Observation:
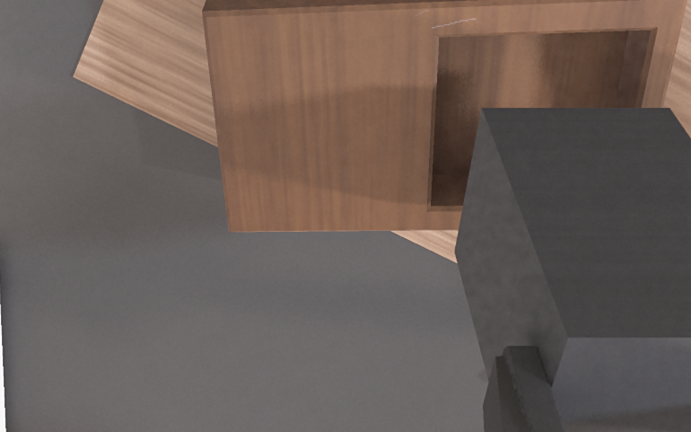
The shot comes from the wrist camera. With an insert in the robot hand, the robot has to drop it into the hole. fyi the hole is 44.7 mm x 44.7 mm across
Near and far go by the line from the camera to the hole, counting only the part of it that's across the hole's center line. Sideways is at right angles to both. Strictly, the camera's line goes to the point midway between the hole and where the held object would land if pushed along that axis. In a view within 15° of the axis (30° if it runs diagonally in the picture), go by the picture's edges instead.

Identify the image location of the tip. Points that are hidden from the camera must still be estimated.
(554, 184)
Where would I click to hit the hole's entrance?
(532, 127)
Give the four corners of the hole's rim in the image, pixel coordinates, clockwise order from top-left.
(439, 39), (652, 31), (616, 206), (430, 208)
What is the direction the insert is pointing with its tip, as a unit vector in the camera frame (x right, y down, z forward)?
[0.00, -0.65, 0.76]
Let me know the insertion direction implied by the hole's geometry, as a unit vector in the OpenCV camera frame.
[0.09, -0.61, 0.79]
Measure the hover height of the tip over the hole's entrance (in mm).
13.9 mm
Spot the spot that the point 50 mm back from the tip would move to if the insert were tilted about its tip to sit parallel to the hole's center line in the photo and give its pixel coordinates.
(604, 334)
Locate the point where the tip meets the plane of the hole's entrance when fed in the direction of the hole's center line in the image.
(544, 152)
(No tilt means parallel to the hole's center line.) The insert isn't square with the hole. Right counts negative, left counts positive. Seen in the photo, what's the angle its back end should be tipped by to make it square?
3°
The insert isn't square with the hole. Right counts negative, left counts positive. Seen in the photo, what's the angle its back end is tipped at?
-3°
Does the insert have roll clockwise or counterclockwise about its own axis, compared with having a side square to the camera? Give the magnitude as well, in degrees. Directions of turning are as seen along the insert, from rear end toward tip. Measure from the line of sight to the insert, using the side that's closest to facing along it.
clockwise, 30°
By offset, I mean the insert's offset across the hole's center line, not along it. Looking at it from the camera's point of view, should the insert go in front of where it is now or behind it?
front
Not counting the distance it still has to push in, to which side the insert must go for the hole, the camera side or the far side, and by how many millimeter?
To the camera side, 7.7 mm.
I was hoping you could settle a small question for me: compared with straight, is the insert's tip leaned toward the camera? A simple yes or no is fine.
Yes
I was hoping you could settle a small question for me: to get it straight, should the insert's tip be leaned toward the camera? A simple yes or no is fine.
No
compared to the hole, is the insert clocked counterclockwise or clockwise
clockwise
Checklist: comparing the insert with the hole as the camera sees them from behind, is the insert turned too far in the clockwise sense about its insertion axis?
Yes
